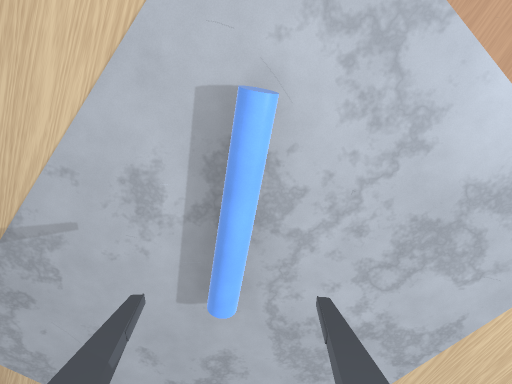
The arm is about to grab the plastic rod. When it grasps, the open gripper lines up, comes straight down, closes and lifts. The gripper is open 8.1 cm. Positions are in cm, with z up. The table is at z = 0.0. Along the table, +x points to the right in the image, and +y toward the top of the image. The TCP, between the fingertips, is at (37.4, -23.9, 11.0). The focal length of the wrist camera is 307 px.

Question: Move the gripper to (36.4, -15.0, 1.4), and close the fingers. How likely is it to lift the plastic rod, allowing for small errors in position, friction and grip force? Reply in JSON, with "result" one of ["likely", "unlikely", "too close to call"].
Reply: {"result": "unlikely"}

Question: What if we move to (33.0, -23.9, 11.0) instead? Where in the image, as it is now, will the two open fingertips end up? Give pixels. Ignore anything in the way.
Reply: (50, 298) and (222, 300)

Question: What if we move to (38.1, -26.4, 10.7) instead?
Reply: (167, 331) and (324, 333)
